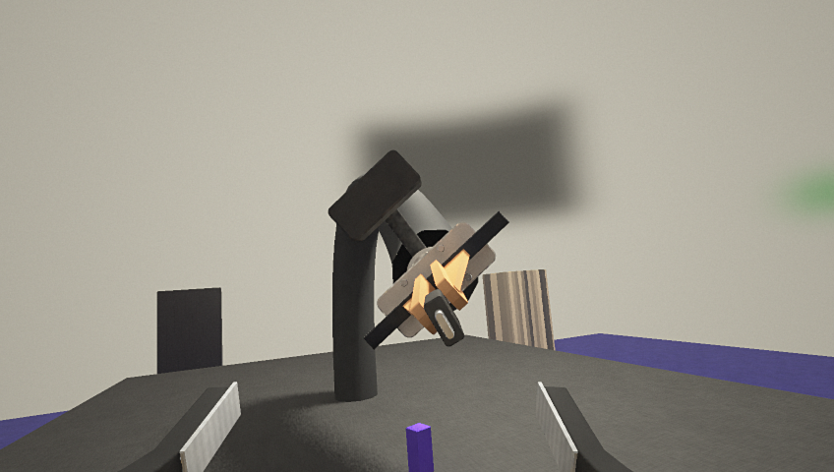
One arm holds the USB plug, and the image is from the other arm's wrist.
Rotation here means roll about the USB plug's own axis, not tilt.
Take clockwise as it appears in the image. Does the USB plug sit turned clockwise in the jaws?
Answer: Yes
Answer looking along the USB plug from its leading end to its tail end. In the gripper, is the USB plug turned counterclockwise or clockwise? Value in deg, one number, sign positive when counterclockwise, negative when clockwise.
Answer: -12
